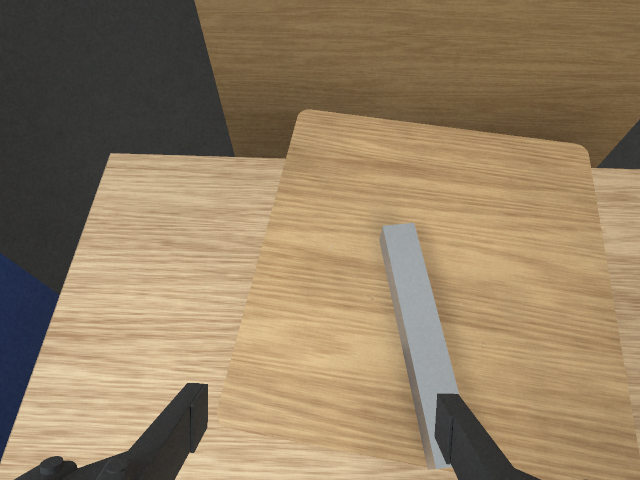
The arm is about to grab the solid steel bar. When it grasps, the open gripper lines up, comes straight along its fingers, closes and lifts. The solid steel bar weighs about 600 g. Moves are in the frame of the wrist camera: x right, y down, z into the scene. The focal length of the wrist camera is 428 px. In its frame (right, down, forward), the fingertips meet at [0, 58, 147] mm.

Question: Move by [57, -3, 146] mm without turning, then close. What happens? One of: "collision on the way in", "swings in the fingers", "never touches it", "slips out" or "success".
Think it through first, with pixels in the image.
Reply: Open fingertips: [346, 319] and [460, 323]
Their height above the table: 7 mm
Way in: clear.
The fingers overlap it by 23 mm from their tips.
Width at the pads: 25 mm
Once gripped, the pads press on it head-on.
Weight: about 600 g
Center of mass: [420, 333]
The pads can hold that.
Answer: success

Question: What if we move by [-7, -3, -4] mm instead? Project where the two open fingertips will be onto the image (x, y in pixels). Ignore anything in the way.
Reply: [183, 401] and [417, 411]

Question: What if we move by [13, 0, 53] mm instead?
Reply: [265, 361] and [432, 368]
